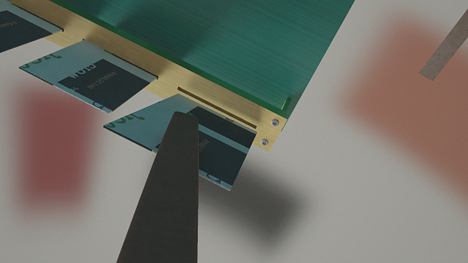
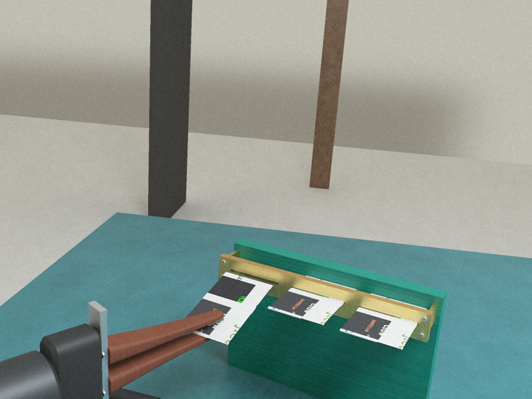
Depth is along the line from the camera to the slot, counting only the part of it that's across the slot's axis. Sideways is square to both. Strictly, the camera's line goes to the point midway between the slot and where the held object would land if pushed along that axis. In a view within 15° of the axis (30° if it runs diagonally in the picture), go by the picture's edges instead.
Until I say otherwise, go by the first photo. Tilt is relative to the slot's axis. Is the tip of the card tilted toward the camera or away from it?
away
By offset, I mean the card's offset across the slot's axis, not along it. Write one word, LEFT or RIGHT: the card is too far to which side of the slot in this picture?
RIGHT
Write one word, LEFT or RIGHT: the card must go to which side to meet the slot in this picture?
LEFT
